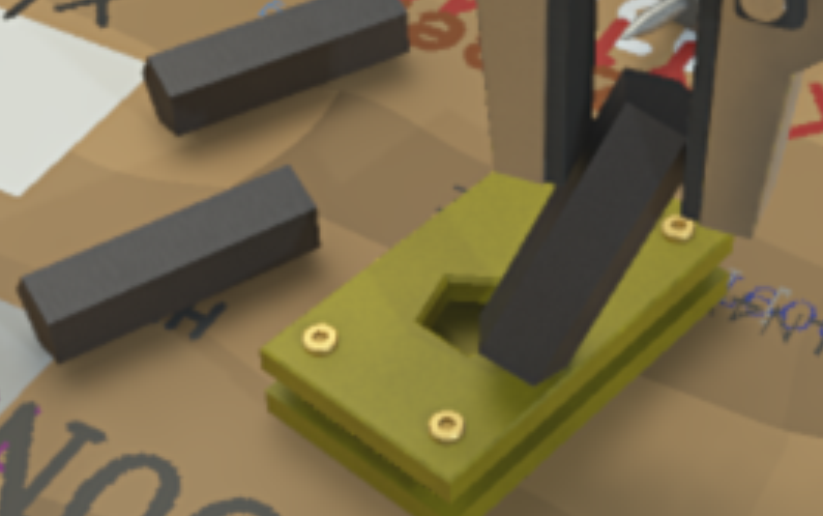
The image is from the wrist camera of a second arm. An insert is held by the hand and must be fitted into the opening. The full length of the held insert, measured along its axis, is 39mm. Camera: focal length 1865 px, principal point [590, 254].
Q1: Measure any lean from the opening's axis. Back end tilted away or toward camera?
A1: away
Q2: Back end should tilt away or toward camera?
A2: toward
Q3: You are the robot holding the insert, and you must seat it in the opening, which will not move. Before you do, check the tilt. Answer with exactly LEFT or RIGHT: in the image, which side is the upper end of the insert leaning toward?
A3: RIGHT
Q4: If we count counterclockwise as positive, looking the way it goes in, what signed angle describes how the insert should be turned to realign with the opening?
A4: -20°
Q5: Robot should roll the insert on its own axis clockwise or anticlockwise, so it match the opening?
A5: clockwise
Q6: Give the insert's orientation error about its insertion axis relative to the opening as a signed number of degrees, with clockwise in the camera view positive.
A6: -20°
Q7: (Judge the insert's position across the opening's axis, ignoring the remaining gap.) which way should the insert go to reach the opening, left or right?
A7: left
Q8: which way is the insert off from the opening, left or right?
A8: right
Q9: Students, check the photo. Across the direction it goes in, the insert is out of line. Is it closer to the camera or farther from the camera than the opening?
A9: Closer
